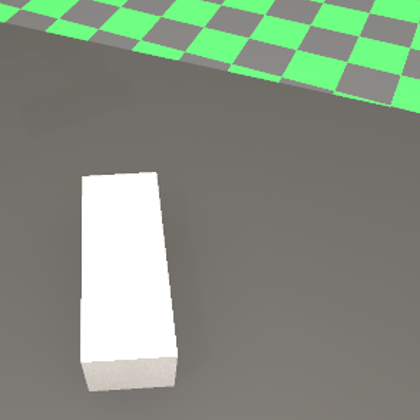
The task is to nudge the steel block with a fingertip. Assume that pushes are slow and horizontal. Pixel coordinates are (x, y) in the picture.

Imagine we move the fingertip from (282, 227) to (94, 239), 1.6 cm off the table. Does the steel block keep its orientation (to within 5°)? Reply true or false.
false
